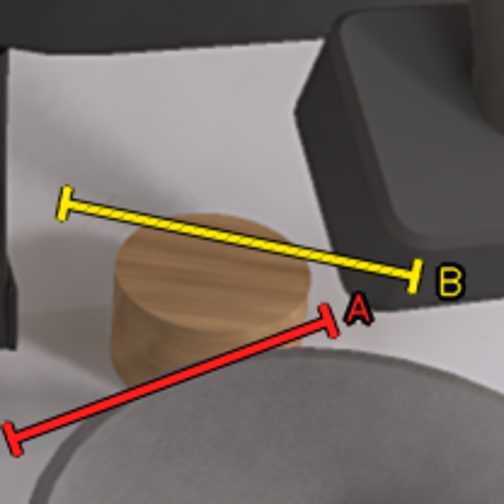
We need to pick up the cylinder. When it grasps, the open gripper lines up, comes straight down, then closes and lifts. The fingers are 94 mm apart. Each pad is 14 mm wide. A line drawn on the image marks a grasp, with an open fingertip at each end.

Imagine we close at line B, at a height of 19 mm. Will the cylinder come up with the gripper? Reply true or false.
false
